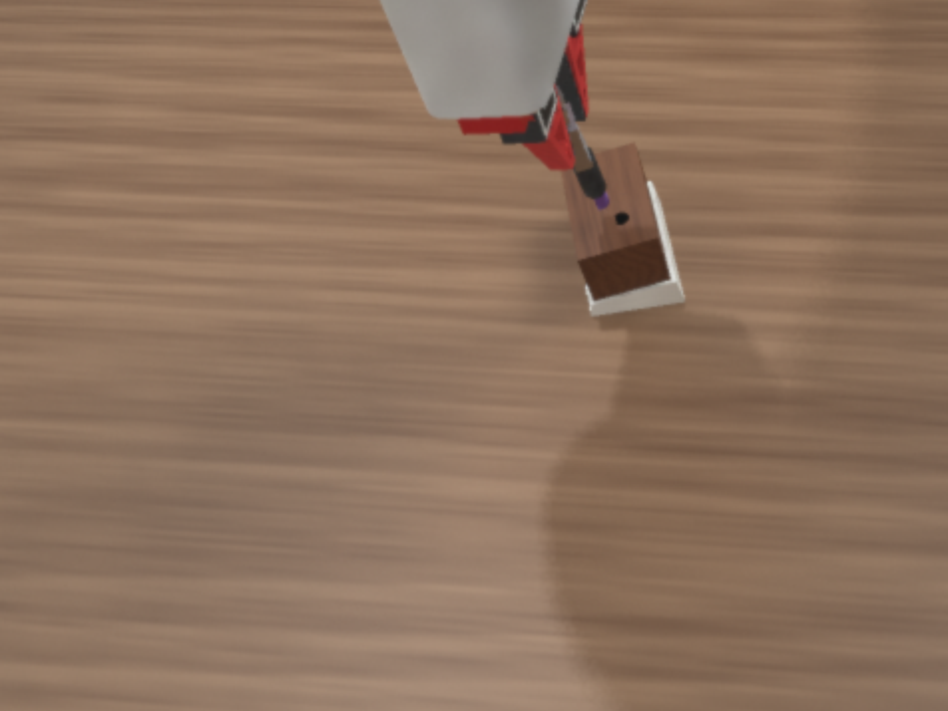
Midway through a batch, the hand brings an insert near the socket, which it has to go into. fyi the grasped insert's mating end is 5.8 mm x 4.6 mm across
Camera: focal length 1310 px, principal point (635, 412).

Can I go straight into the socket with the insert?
No. Tilt the insert's tail end 21 deg further from the camera, pivoting on its tip. Roll it 2 deg clockwise, as seen from its tail end. Shift the insert 4.5 mm to the right and 3.5 mm nearer to the camera. Then guide it straight in.
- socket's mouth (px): (620, 218)
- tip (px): (601, 202)
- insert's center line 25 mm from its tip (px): (586, 169)
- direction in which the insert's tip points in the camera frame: [0.16, 0.26, 0.95]
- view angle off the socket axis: 46 deg
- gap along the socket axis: 7.0 mm
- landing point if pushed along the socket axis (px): (606, 216)
